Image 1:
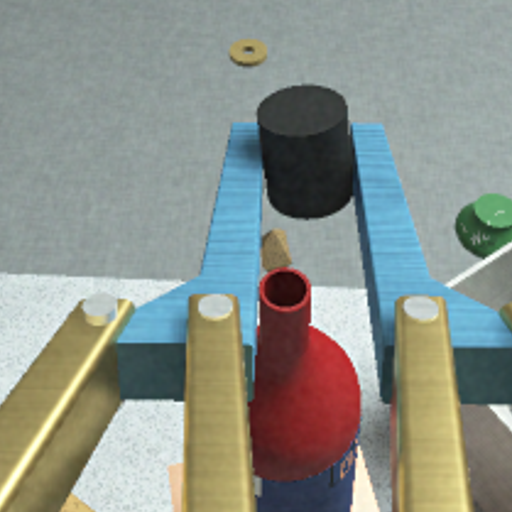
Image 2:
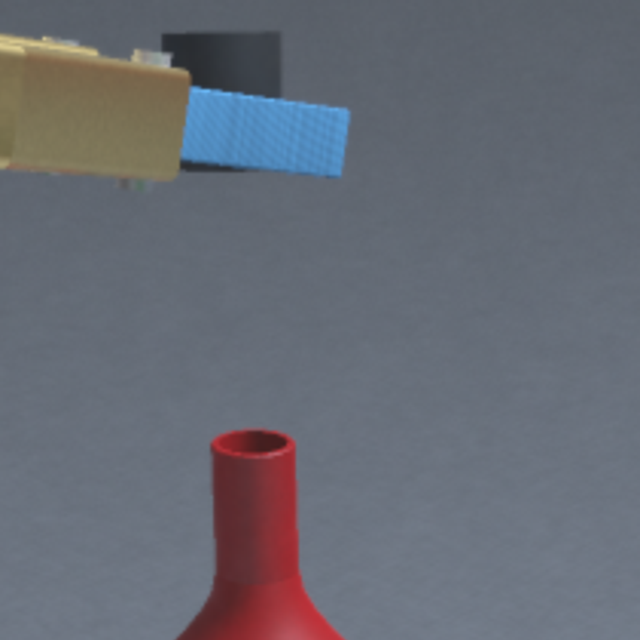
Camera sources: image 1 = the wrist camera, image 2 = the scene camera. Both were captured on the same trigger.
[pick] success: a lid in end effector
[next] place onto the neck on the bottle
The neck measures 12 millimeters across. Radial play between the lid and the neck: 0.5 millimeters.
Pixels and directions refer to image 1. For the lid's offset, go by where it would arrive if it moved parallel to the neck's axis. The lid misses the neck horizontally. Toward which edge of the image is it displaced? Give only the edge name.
right
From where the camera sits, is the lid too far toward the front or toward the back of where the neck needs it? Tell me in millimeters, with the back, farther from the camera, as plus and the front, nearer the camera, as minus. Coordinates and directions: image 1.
-10 mm
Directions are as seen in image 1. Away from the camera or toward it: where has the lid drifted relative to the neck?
Toward it
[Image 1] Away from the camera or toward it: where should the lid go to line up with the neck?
Away from it
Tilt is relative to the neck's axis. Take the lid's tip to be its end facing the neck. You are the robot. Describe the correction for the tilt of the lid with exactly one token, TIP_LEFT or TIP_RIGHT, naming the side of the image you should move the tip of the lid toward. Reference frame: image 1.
TIP_LEFT
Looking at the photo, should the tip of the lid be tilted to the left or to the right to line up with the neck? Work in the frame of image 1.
To the left.
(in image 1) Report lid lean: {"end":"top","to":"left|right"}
{"end":"top","to":"left"}
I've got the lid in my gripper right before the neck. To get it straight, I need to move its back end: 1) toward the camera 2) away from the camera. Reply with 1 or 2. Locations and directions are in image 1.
1
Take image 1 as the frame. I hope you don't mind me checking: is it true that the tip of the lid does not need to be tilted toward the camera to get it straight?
Yes
